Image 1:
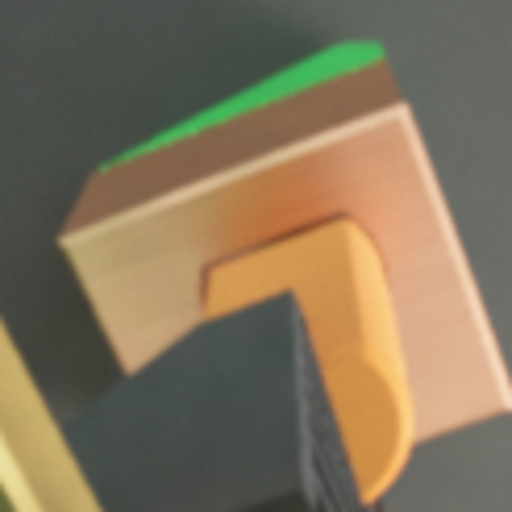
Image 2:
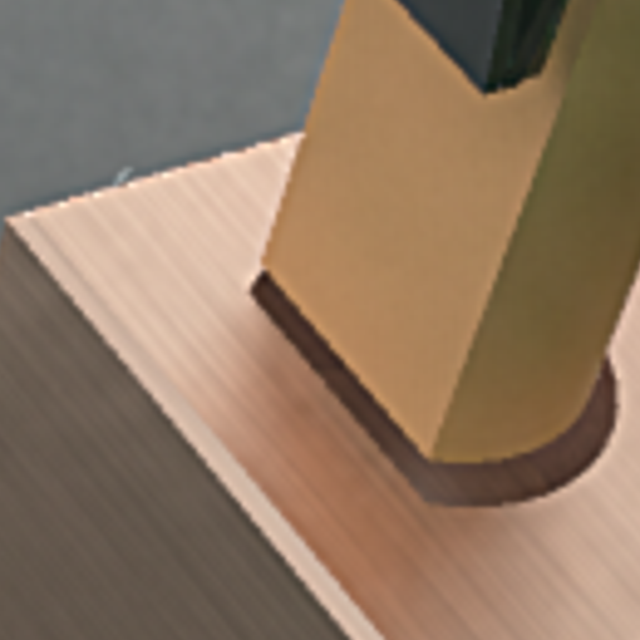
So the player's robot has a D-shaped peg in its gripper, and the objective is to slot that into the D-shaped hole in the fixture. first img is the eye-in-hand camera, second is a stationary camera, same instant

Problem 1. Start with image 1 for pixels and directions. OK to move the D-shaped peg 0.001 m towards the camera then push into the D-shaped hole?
Not yet. That move goes the wrong way. Shift the D-shaped peg 0.001 m away from the camera. Then slide it straight in.

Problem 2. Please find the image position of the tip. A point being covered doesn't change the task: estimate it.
(296, 285)

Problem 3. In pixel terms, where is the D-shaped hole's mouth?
(293, 289)

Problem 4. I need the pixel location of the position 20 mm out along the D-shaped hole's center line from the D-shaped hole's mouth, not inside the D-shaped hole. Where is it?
(295, 348)

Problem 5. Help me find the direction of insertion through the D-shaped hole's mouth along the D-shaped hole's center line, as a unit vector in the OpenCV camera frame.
[0.01, -0.46, 0.89]

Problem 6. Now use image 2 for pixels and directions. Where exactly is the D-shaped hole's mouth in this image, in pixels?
(430, 362)

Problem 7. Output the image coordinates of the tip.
(419, 345)

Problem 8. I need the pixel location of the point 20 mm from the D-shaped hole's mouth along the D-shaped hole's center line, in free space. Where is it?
(514, 134)

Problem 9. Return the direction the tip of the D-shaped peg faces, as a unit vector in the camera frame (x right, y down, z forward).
[-0.33, 0.75, 0.58]

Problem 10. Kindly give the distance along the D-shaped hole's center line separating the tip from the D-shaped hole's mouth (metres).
0.001 m

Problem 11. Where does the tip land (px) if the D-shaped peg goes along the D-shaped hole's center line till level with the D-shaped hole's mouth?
(414, 358)

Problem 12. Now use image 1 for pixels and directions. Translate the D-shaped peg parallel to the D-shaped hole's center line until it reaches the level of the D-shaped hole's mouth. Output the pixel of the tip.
(296, 281)

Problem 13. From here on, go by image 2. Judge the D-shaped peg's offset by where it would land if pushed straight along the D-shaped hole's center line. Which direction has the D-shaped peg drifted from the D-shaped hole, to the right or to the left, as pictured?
It has drifted to the left.

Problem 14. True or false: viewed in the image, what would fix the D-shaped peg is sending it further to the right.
True
